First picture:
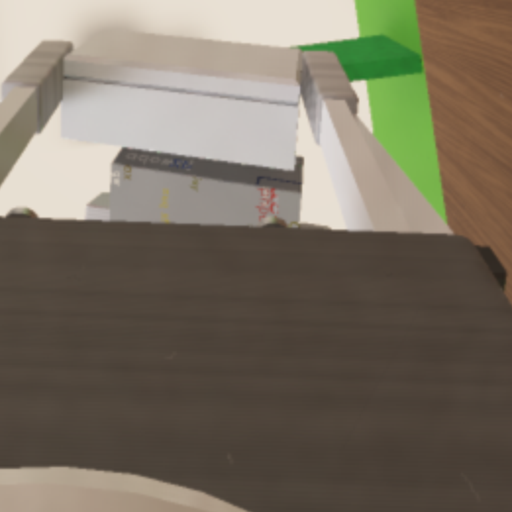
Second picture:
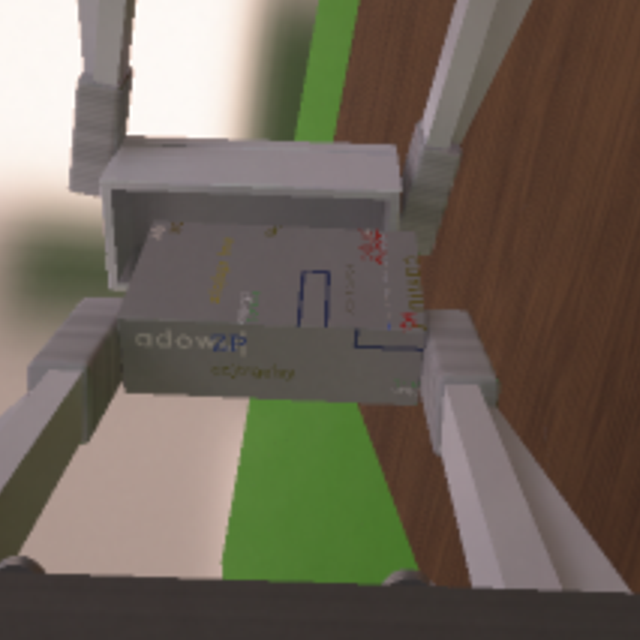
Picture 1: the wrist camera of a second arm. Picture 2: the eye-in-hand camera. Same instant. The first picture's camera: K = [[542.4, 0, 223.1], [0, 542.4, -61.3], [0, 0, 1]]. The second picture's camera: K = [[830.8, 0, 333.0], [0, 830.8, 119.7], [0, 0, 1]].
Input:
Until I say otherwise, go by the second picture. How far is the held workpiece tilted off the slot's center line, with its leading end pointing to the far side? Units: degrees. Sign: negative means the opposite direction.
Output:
-3

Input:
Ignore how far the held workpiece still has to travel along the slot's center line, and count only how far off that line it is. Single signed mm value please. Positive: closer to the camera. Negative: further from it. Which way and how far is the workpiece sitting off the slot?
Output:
1.5

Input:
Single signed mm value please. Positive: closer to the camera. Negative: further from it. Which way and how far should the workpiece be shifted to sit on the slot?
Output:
-1.5

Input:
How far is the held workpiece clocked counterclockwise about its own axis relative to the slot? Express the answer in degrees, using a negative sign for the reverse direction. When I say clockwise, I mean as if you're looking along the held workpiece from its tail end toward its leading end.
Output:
0
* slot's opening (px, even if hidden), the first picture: [185, 130]
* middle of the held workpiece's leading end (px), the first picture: [210, 159]
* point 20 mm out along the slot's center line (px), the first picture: [183, 194]
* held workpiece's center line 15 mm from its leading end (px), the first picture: [207, 205]
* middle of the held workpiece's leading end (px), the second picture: [284, 261]
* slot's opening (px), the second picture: [251, 242]
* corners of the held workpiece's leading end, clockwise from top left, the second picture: [153, 220], [415, 231], [408, 300], [158, 289]
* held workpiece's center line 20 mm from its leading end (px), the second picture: [275, 325]
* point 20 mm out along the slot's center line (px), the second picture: [240, 297]
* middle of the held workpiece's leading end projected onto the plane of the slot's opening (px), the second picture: [286, 241]
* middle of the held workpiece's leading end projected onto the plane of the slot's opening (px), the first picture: [211, 134]
